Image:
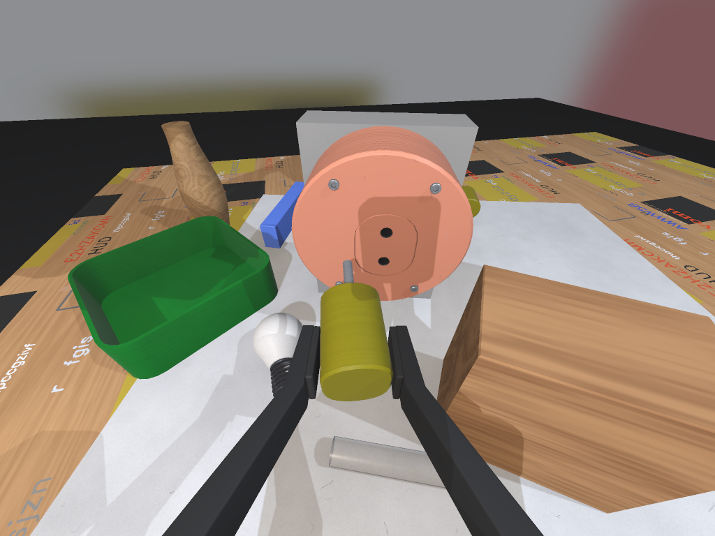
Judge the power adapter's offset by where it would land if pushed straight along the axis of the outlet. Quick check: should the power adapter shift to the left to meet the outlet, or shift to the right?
It should shift to the right.
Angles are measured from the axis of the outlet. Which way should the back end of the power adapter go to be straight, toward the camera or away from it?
Toward the camera, by 5°.
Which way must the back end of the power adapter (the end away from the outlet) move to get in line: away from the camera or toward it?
Toward it
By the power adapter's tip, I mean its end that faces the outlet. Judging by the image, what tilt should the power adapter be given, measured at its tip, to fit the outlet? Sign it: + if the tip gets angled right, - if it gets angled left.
9°
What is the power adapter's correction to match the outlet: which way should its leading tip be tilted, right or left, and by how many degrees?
Right, 9 degrees
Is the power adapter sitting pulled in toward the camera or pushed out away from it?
Pushed out away from the camera, 5.5 mm.
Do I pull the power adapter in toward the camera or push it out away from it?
Pull it in toward the camera, 5.5 mm.
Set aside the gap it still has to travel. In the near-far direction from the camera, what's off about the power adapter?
It's too far from the camera.
